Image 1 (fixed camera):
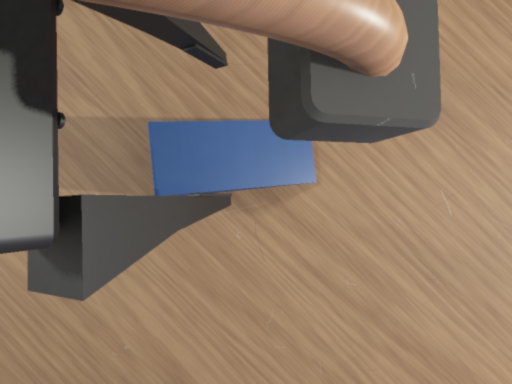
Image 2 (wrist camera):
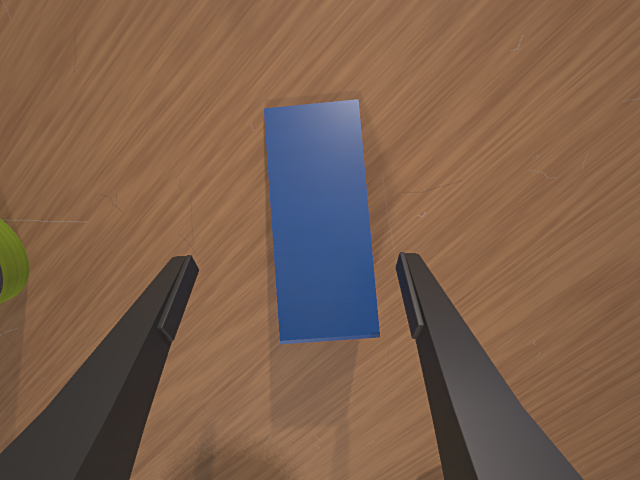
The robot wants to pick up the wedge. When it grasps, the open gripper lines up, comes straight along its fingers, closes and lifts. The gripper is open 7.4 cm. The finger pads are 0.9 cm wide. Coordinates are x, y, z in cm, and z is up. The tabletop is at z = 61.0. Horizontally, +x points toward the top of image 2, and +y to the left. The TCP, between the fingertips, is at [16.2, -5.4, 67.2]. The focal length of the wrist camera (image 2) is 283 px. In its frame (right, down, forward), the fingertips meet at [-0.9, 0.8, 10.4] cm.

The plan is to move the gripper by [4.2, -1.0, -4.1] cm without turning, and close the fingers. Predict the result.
The fingers miss it, and close on air.

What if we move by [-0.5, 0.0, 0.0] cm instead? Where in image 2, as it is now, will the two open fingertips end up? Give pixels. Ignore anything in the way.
[197, 273] and [396, 271]

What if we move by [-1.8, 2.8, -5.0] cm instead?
[188, 259] and [321, 258]
